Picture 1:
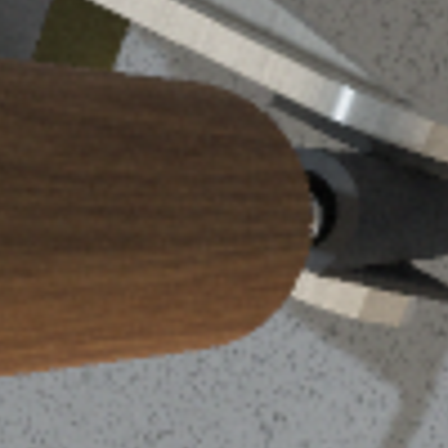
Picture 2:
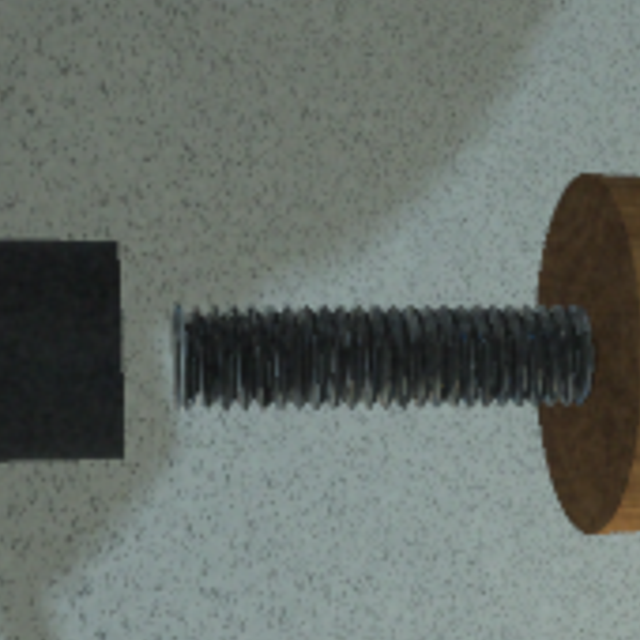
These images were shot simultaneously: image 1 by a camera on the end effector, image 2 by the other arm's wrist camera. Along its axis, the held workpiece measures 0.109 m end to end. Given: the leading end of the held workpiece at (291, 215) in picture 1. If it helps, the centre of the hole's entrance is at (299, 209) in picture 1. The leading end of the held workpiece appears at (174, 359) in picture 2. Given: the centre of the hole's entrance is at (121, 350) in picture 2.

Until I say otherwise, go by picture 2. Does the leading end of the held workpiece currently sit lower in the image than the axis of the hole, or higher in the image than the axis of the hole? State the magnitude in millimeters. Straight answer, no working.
0 mm
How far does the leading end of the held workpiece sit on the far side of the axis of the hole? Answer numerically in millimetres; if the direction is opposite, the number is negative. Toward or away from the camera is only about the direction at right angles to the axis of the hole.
0
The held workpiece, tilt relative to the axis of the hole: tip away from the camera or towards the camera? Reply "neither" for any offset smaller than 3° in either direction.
neither
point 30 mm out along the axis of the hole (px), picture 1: (154, 209)
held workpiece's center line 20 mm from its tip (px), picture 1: (198, 216)
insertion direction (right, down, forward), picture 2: [-0.94, 0.03, -0.33]
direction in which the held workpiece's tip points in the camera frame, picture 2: [-0.94, 0.03, -0.33]
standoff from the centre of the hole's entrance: 3 mm
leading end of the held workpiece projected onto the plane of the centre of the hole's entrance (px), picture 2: (121, 359)
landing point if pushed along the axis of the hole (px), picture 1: (301, 215)
